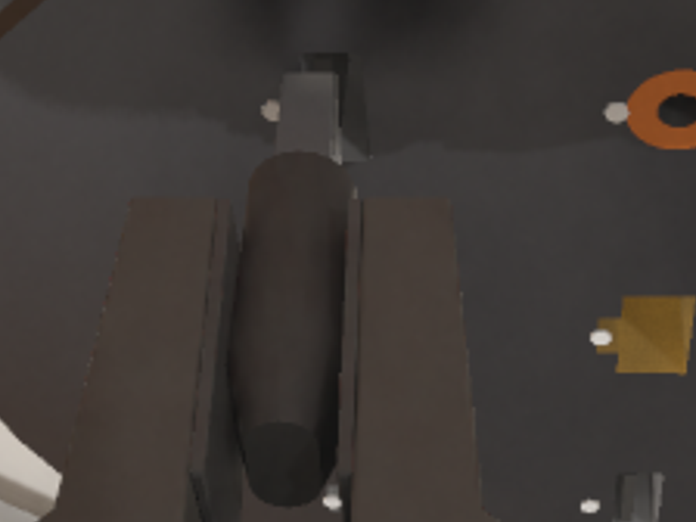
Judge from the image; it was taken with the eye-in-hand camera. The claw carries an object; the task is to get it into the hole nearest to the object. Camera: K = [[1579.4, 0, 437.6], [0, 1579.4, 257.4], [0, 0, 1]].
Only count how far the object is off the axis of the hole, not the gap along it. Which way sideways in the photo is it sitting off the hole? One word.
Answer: left

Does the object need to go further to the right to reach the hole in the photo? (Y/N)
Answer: Y

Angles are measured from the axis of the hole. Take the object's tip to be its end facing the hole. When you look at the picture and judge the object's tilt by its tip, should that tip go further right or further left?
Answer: The tip should go further right.

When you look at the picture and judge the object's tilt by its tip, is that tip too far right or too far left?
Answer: The tip is too far left.

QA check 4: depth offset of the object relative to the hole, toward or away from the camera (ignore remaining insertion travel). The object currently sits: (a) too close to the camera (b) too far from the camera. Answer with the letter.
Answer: b

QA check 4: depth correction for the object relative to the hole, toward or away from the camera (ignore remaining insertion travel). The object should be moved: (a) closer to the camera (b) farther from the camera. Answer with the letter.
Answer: a

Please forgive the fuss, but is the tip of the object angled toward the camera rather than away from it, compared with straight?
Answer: No

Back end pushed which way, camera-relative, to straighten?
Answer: Away from the camera.
